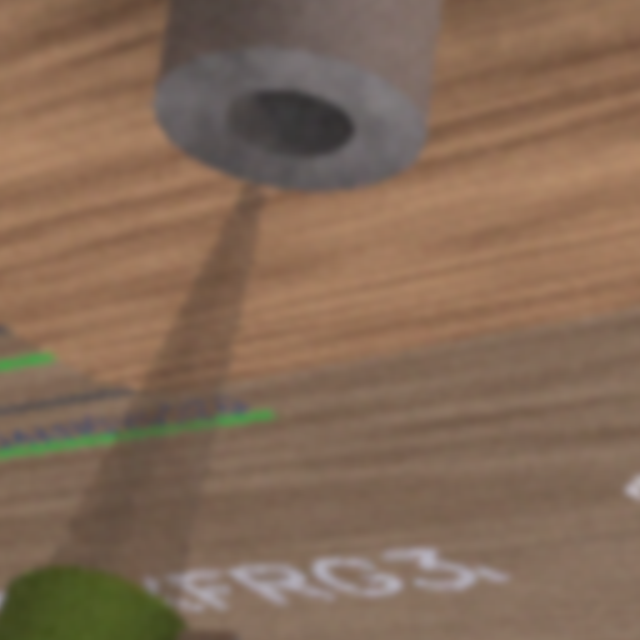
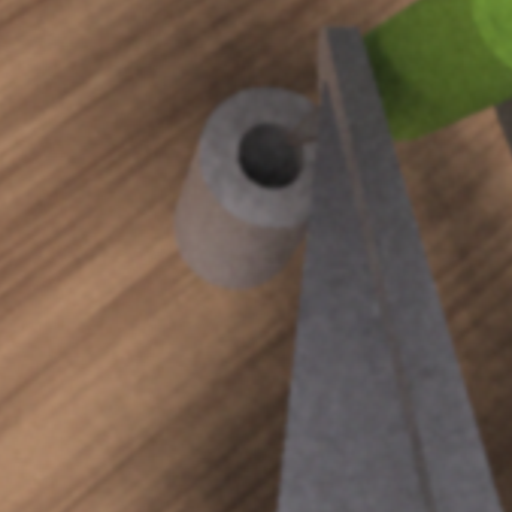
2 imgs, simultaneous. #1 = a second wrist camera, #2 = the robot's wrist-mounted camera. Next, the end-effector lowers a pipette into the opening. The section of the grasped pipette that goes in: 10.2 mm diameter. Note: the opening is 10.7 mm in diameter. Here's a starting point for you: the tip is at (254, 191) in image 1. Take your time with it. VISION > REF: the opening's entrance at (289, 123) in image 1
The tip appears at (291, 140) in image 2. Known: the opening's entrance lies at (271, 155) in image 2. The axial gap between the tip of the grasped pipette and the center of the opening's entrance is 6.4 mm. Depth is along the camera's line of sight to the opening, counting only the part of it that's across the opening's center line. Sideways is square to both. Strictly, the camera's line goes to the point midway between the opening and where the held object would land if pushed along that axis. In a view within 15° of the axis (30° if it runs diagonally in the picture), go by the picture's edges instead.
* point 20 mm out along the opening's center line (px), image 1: (258, 344)
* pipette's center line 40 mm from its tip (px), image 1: (101, 620)
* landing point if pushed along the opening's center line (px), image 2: (284, 153)

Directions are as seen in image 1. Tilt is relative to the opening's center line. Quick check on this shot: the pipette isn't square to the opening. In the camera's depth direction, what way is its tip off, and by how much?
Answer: Away from the camera, 7.6°

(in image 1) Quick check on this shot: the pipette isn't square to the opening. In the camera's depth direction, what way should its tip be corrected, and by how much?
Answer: Toward the camera, 7.6°

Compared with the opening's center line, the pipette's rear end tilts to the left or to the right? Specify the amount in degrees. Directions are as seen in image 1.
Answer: left, 9.3 degrees

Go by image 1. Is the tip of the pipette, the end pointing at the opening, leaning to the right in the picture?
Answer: Yes

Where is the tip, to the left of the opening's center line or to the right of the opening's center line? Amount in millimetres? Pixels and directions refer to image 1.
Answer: left, 2.0 mm
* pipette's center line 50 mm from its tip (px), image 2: (430, 64)
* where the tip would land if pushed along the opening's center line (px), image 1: (264, 123)
